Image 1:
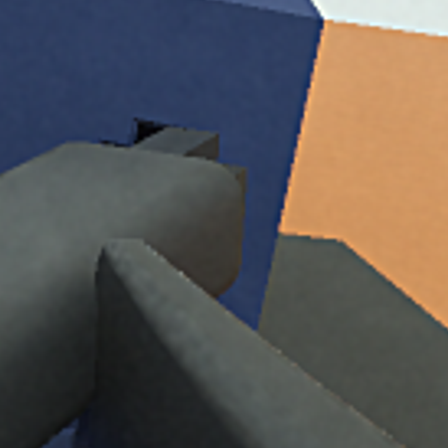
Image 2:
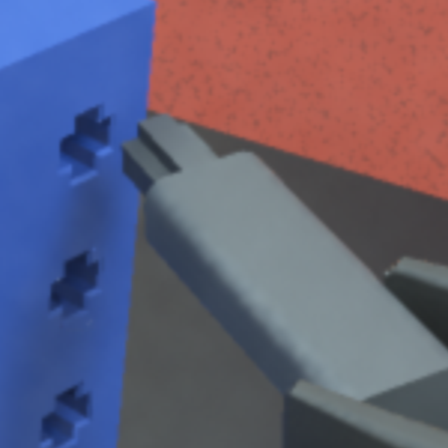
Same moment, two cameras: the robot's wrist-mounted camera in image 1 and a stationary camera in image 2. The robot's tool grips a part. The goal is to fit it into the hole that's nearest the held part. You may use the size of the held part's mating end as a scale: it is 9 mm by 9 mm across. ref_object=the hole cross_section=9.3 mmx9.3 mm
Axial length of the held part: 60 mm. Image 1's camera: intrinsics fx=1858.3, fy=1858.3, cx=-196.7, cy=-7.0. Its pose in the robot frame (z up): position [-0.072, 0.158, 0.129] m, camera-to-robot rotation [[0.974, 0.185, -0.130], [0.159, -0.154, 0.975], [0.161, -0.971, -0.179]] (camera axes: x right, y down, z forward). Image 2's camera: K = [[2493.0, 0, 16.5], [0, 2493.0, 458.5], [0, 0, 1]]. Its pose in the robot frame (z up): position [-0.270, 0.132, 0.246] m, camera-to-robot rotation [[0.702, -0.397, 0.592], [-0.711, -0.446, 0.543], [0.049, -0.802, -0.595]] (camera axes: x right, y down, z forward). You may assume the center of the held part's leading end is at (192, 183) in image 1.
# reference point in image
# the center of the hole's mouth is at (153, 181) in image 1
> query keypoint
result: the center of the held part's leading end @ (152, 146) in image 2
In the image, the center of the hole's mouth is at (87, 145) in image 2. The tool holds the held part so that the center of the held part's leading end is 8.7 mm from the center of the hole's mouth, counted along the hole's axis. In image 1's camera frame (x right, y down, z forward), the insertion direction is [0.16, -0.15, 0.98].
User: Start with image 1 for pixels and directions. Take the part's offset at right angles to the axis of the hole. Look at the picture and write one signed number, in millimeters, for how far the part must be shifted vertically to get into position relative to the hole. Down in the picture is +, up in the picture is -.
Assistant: +2.2 mm
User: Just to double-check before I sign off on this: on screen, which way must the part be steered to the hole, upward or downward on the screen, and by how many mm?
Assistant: Downward, 2.2 mm
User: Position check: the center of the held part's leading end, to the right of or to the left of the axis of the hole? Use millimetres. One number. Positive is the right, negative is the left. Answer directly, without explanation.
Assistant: 2.9
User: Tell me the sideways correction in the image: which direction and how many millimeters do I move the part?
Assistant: Left, 2.9 mm
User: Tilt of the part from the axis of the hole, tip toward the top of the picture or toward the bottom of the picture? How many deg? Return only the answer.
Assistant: 1.3 deg down
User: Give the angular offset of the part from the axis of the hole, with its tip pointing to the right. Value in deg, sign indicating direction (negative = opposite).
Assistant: 20.2
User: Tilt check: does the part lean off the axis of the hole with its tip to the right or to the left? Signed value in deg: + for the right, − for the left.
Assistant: 20.2
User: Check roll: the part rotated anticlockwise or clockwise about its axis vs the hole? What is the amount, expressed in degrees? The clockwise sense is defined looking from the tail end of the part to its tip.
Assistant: 8.3 deg anticlockwise
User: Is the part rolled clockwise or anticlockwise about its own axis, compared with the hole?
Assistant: Anticlockwise
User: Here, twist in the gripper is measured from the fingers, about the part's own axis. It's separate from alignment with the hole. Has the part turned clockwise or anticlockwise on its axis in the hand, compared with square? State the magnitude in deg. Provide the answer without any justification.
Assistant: 0.5 deg clockwise
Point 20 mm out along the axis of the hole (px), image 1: (159, 248)
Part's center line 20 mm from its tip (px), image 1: (106, 239)
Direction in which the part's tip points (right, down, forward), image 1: [0.49, -0.11, 0.86]
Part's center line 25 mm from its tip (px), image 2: (250, 250)
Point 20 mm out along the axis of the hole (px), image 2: (205, 206)
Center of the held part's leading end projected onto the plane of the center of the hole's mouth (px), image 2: (102, 120)
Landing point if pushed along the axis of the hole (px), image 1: (188, 157)
